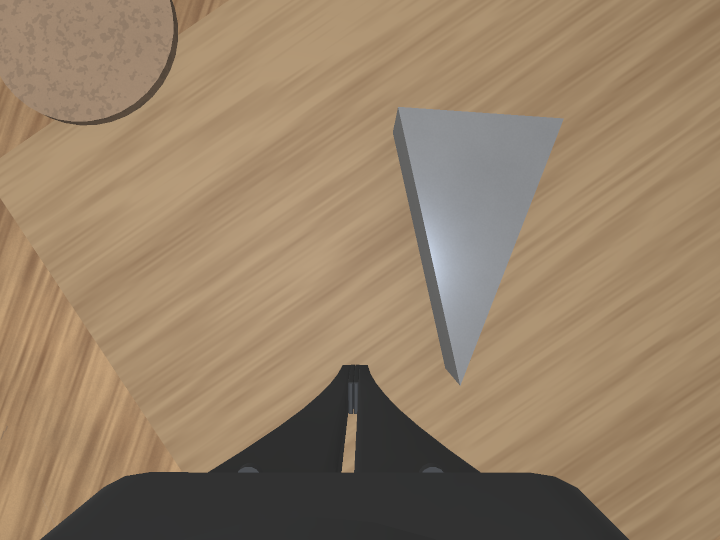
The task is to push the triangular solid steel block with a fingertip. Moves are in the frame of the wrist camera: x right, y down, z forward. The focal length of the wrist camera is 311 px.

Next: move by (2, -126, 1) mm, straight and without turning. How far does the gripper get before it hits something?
All the way

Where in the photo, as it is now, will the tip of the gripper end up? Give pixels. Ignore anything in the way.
(358, 120)

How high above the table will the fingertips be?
5 mm
